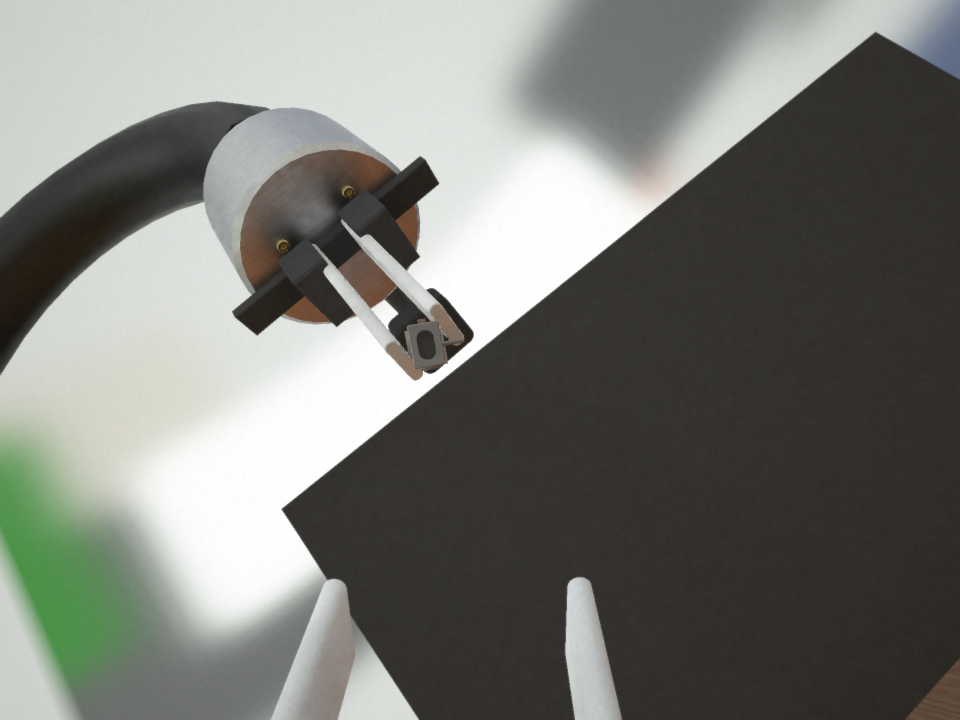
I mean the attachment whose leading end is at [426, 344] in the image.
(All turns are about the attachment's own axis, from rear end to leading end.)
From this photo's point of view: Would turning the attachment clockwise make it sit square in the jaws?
No

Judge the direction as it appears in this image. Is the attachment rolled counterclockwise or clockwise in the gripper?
Clockwise

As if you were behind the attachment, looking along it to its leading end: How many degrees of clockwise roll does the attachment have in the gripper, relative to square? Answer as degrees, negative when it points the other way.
-30

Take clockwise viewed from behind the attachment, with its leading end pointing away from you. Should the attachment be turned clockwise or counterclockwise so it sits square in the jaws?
Clockwise
